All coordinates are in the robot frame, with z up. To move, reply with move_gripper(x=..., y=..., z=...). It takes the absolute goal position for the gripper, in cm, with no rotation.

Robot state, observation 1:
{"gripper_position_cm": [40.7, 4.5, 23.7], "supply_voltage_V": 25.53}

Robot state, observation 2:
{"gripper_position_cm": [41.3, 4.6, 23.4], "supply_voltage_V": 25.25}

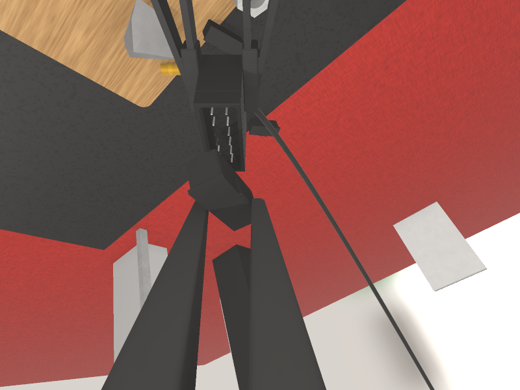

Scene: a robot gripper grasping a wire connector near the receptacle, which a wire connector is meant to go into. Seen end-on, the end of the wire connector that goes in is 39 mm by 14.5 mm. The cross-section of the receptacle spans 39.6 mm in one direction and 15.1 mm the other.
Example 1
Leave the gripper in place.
move_gripper(x=41.3, y=4.6, z=23.4)
